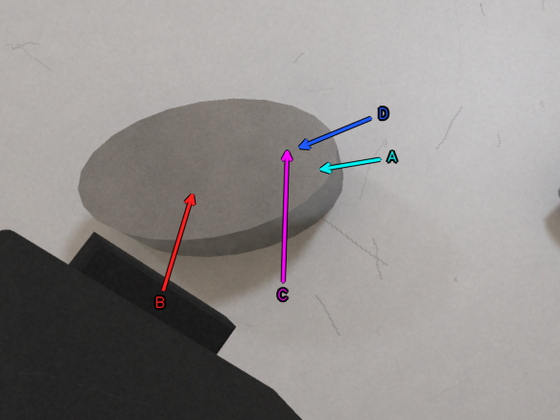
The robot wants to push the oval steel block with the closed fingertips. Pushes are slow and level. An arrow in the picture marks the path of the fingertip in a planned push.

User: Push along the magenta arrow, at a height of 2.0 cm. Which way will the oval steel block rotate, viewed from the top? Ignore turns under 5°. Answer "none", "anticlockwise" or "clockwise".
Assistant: anticlockwise

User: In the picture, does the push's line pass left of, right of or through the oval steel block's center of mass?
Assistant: Right of it

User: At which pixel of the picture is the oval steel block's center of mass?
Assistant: (220, 181)

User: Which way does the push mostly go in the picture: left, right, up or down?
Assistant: up

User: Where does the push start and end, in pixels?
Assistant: From (283, 281) to (287, 152)
